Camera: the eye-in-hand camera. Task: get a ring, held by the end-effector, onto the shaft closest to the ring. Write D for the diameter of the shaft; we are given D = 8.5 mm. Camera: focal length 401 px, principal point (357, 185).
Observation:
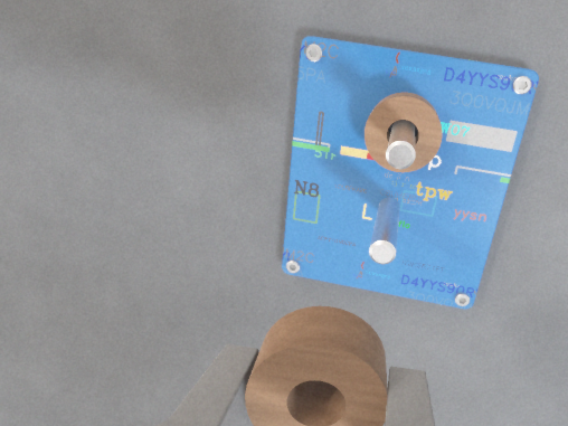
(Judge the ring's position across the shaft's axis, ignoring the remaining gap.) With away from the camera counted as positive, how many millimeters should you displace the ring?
-3.9 mm

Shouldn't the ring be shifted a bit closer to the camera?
Yes

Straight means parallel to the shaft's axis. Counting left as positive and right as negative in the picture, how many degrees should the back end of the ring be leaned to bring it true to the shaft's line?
5°

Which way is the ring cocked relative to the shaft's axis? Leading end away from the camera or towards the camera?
Away

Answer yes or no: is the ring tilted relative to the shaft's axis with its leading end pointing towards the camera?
No

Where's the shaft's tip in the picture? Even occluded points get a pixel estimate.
(382, 253)

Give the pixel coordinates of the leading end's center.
(323, 359)

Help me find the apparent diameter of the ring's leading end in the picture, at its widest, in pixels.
124 px

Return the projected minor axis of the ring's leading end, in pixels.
102 px

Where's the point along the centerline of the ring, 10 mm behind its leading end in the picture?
(317, 395)

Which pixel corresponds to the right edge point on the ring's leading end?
(384, 369)

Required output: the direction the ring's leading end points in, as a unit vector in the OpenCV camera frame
[0.03, -0.30, 0.95]

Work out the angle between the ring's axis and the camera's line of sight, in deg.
41°

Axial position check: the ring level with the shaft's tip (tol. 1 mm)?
No

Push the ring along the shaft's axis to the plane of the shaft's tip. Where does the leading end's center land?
(351, 257)

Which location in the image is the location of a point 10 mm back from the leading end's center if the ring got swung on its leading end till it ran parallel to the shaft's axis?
(312, 397)
